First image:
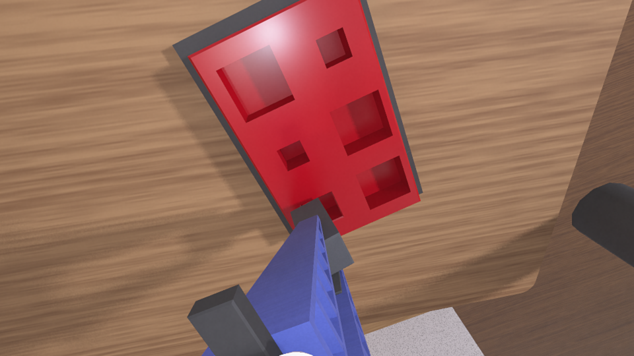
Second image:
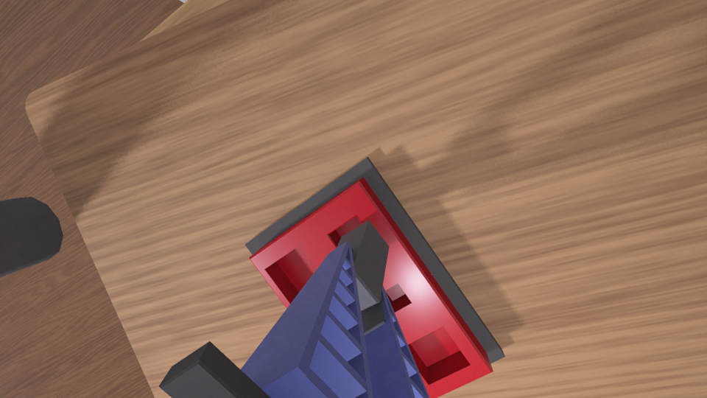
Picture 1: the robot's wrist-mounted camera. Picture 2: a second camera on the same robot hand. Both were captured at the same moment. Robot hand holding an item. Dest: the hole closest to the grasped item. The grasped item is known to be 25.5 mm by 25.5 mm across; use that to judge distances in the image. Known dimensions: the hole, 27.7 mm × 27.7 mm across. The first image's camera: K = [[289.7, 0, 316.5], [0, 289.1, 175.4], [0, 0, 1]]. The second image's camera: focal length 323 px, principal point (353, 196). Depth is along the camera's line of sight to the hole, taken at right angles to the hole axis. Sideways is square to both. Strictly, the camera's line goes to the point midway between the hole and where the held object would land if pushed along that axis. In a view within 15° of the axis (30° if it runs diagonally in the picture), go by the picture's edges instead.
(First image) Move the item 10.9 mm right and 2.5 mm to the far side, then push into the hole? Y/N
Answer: No. Tilt the item's tail end 6° left and 9° to the far side, pivoting on its tip. Then make that move, and push it straight in.
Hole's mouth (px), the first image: (322, 211)
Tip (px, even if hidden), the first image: (310, 216)
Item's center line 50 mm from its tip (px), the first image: (324, 246)
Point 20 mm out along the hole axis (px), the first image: (326, 225)
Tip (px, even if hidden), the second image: (365, 240)
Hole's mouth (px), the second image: (352, 240)
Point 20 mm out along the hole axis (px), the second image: (348, 248)
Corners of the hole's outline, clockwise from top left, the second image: (328, 234), (356, 215), (377, 245), (348, 263)
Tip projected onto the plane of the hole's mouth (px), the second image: (366, 237)
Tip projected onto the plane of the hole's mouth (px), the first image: (309, 212)
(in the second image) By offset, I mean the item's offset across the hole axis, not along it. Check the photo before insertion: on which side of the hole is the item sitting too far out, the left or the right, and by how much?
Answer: The right, 9.3 mm
